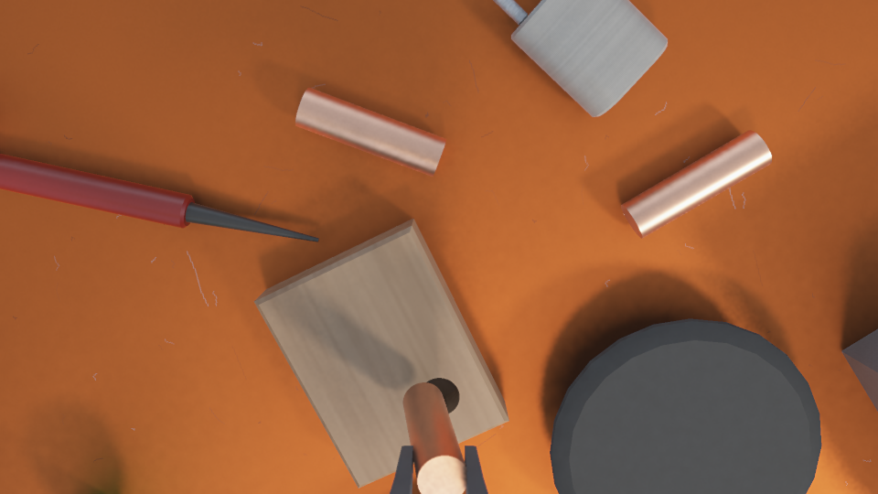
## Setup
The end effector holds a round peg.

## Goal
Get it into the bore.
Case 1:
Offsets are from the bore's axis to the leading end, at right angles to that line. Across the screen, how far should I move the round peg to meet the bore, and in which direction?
5.4 mm to the right
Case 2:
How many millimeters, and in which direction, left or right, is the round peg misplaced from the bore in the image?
5.4 mm, left
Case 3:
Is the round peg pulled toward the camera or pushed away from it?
pulled
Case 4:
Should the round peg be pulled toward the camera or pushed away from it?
pushed
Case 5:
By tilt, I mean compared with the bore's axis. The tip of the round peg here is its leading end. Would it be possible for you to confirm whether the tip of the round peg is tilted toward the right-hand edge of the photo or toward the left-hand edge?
It is tilted toward the left-hand edge.
